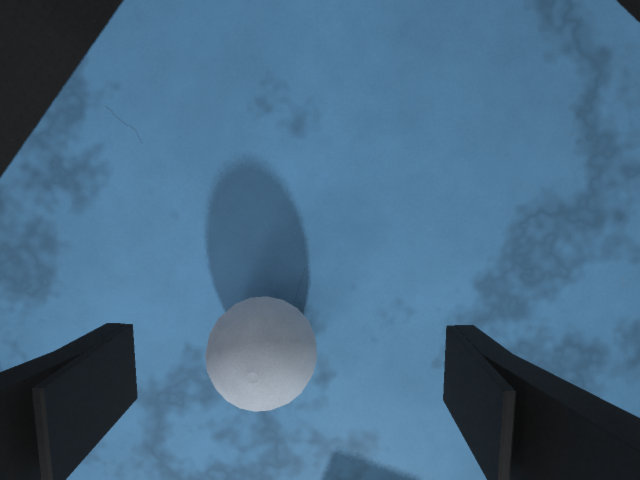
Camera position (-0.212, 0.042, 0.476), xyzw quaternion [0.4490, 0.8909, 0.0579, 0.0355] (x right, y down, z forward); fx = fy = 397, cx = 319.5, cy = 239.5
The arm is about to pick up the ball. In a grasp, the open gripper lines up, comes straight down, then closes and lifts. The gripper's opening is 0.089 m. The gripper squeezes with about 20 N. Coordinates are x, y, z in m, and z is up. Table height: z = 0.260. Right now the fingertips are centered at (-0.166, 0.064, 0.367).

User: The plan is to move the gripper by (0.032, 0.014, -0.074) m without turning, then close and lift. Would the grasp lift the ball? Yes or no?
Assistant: Yes
